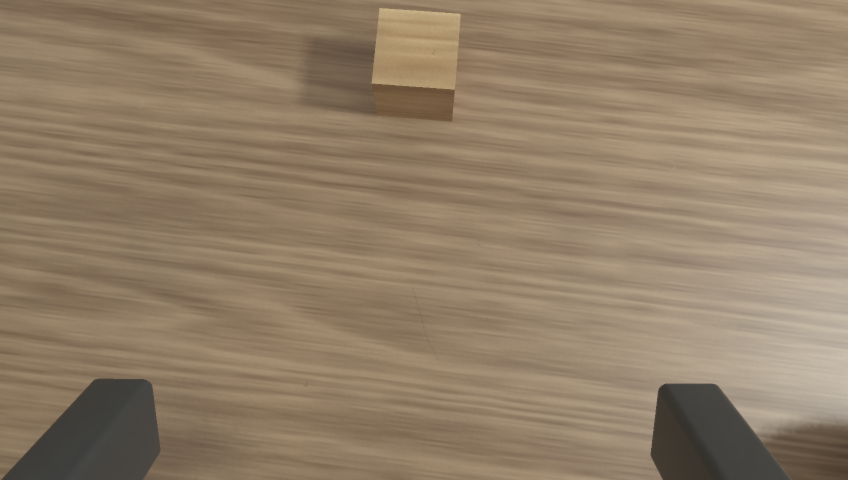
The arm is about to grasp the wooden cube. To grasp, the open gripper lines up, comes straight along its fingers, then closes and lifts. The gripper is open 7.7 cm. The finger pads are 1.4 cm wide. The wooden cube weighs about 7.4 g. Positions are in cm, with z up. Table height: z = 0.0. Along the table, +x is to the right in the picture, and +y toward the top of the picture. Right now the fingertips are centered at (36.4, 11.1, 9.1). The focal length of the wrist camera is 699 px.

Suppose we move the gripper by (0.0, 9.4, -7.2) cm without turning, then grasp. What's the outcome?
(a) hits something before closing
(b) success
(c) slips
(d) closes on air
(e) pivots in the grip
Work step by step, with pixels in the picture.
Open fingertips: (281, 69) and (551, 71)
Their height above the table: 1.8 cm
Way in: clear.
The fingers overlap it by 0.8 cm from their tips.
Width at the pads: 2.3 cm
Once gripped, the pads press on it head-on.
Weight: about 7.4 g
Center of mass: (417, 67)
The pads can hold that.
Answer: b

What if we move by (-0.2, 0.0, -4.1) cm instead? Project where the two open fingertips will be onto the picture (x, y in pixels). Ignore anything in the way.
(221, 411) and (582, 414)

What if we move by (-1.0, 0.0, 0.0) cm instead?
(90, 417) and (585, 421)

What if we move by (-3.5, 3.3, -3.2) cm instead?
(60, 251) and (425, 253)

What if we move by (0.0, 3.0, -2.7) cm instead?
(220, 259) and (600, 261)
